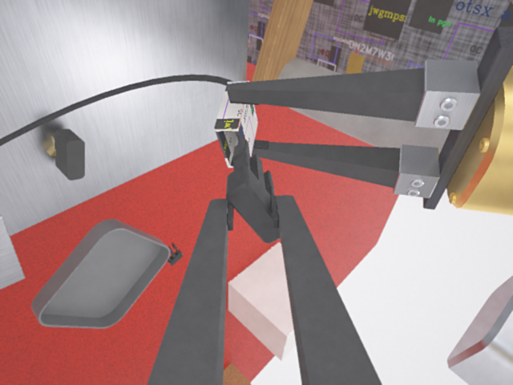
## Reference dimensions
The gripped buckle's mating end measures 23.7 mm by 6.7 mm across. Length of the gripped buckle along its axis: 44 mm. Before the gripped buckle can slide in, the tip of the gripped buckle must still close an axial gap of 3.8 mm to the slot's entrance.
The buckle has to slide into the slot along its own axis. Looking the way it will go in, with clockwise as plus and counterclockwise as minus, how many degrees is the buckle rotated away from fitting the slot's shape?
-26°
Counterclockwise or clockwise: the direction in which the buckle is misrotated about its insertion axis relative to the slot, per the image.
counterclockwise
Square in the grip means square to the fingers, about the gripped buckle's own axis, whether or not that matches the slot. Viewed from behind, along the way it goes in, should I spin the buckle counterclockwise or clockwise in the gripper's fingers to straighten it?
clockwise
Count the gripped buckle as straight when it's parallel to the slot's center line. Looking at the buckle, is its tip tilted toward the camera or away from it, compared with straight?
away
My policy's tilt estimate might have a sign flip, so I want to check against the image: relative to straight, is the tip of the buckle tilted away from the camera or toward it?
The tip is tilted away from the camera.
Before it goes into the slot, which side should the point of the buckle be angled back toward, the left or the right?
It should be angled back toward the right.
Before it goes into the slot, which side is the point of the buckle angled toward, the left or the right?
It's angled toward the left.
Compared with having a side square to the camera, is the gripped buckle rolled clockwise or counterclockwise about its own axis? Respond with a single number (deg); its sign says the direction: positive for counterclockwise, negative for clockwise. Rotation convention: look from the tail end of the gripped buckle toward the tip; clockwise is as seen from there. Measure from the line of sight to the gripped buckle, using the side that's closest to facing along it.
30
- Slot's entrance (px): [232, 149]
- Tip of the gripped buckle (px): [253, 160]
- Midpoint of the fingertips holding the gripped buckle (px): [251, 200]
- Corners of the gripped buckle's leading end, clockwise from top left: [233, 147], [246, 139], [271, 173], [259, 180]
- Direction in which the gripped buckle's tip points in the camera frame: [-0.04, -0.54, 0.84]
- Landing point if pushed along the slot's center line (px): [254, 154]
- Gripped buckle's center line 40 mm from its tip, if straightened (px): [238, 238]
